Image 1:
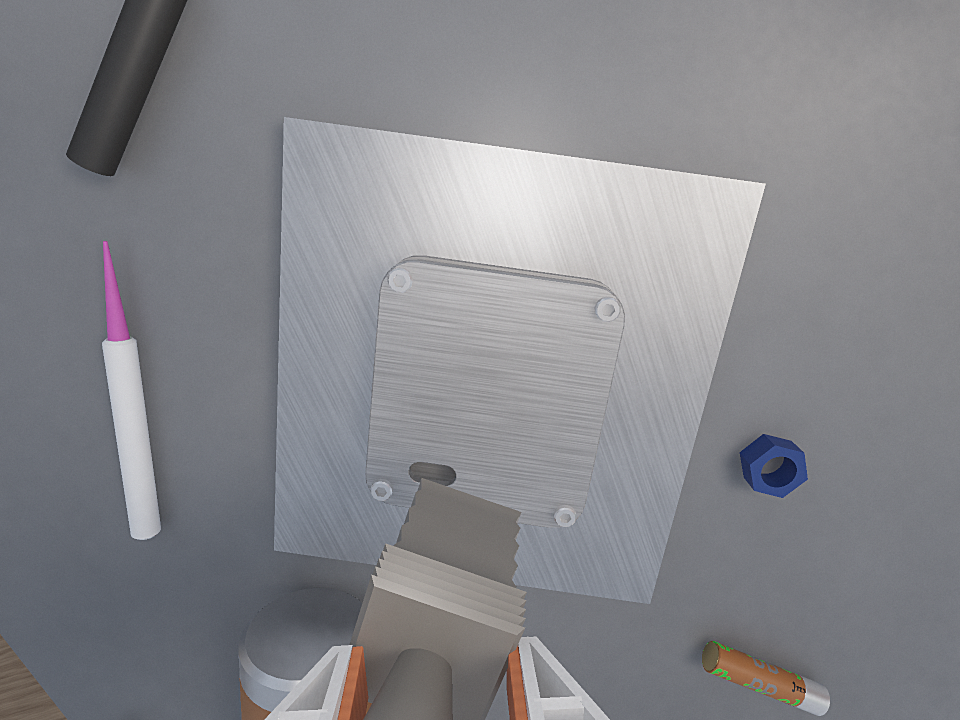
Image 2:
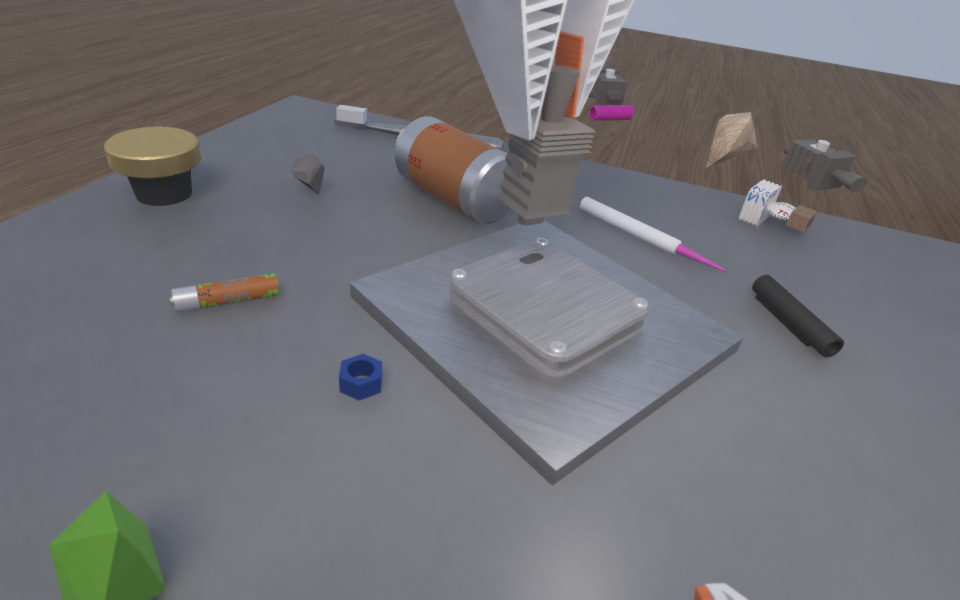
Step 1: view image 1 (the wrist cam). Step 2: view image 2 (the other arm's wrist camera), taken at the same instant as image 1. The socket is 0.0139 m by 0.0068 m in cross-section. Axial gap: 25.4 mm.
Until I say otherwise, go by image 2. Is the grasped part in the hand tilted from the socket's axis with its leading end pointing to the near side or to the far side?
near side

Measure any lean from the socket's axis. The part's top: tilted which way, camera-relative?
Away from the camera.

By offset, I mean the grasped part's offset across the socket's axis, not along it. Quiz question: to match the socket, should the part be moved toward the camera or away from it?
Away from it

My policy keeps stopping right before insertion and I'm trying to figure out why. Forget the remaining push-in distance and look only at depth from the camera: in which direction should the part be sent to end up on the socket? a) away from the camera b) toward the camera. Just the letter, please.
a

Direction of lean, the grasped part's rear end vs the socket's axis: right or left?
right

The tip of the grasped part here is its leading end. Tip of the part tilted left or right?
Left

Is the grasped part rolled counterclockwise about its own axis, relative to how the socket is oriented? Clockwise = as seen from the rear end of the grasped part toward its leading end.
no

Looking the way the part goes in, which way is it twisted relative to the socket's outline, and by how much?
Clockwise, 10.3°

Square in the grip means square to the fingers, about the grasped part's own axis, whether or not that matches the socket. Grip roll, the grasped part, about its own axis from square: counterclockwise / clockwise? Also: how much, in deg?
18.9° clockwise
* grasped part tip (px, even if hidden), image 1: (462,514)
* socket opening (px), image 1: (432,474)
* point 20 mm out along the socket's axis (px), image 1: (422,512)
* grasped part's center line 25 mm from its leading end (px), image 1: (445,581)
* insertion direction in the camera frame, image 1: [0.05, -0.31, 0.95]
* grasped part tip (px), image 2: (530,221)
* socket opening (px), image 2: (531,258)
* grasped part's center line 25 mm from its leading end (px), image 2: (541,169)
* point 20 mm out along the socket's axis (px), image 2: (537,222)
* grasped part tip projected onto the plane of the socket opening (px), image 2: (523,268)
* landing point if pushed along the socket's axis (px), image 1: (469,465)

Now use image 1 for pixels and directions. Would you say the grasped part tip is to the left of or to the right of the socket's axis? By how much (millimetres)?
10.0 mm right

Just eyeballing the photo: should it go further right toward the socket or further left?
It should go further left.

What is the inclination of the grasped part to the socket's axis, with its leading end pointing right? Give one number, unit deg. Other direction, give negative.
3.4

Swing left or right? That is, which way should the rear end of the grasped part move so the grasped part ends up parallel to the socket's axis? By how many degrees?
3.4° right
